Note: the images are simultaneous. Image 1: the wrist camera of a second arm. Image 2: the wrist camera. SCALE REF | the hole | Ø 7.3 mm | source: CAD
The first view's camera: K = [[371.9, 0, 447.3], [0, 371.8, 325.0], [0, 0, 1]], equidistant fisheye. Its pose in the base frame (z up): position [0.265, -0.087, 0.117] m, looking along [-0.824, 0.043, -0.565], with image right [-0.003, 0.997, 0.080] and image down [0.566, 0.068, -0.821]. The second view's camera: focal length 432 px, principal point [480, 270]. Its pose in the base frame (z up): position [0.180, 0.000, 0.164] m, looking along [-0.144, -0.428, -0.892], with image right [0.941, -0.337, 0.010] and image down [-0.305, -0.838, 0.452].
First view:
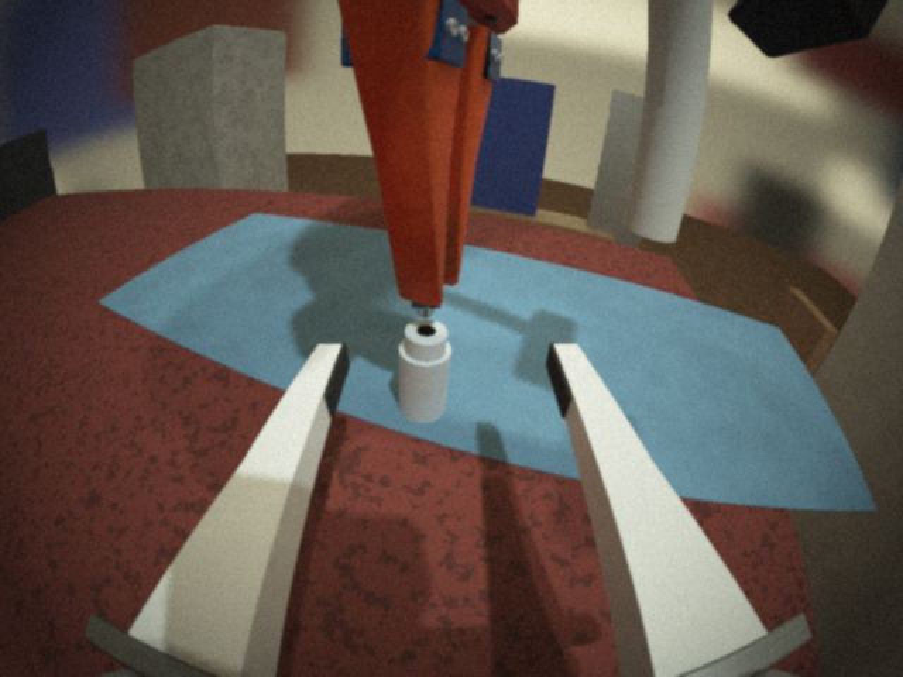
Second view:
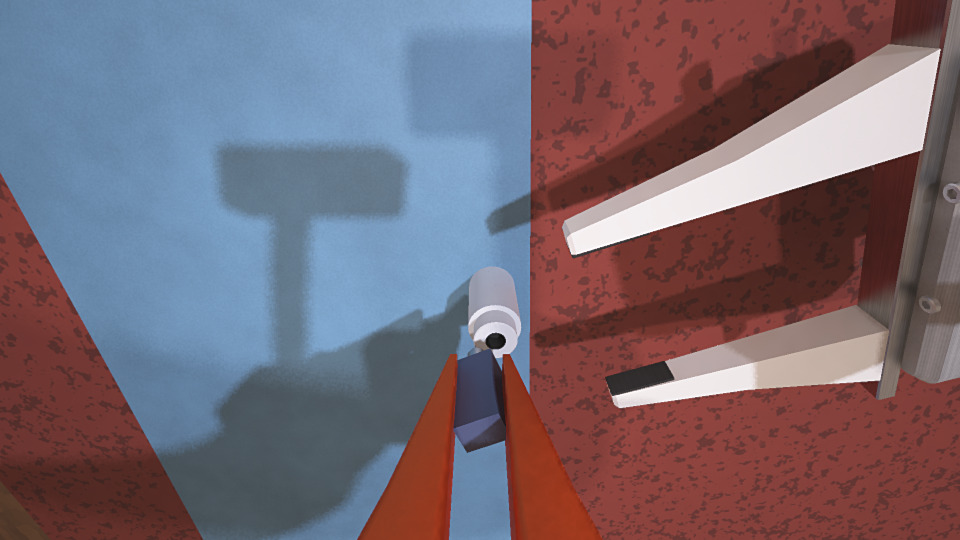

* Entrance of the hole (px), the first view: [426, 330]
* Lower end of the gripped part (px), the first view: [425, 314]
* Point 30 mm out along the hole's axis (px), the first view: [431, 254]
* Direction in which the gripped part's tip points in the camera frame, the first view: [-0.07, 0.80, 0.60]
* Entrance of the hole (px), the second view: [495, 341]
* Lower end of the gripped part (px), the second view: [476, 352]
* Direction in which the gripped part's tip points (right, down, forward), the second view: [-0.05, -0.45, 0.89]
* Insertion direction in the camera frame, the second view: [-0.01, -0.45, 0.89]
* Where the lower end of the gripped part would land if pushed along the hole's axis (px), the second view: [476, 348]
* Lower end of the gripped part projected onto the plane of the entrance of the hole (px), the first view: [425, 319]
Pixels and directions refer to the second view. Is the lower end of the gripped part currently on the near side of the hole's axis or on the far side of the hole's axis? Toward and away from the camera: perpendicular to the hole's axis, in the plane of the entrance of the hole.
Far side
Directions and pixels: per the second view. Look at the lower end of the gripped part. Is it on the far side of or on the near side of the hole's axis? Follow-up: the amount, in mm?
Far side, 3.0 mm
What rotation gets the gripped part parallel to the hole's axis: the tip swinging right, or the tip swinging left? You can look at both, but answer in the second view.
Right
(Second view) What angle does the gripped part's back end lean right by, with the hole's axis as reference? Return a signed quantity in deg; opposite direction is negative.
2
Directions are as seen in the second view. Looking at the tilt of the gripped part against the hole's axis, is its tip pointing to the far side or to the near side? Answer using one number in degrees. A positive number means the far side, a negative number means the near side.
0
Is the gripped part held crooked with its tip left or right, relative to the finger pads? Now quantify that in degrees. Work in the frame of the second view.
Left, 3°
